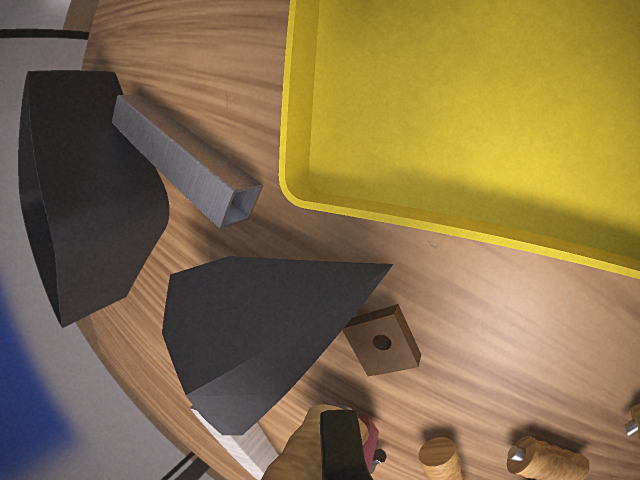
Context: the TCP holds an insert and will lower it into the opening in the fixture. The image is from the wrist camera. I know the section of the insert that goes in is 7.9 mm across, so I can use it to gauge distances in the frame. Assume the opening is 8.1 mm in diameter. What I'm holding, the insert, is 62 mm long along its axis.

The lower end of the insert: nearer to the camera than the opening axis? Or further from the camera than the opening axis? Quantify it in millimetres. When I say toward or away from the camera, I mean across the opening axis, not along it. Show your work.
Tip at (344, 412), opening at (381, 342)
Gap along the axis ≈ 32.6 mm
Pushed straight in, it lands at (373, 356)
Its miss has a component of 16.4 px further from the camera
Scale that way ≈ 1.8 px/mm
Offset = 16.4 / 1.8 = 9.1 mm
So: Further, 9.1 mm
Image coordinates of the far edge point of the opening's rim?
(378, 349)
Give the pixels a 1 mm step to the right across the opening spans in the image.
2.4
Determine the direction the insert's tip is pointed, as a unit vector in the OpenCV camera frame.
[0.44, -0.29, 0.85]
